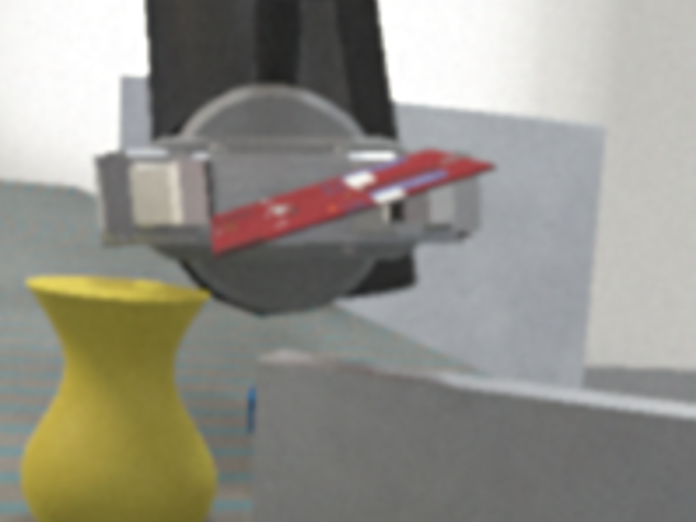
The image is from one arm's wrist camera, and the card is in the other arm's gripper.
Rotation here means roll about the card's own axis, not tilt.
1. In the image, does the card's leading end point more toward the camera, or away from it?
Toward
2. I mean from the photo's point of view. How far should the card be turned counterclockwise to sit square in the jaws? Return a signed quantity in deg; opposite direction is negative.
-17
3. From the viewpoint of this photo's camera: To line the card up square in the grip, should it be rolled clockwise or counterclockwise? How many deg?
17° clockwise
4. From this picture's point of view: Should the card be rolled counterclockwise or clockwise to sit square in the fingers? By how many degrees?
17° clockwise
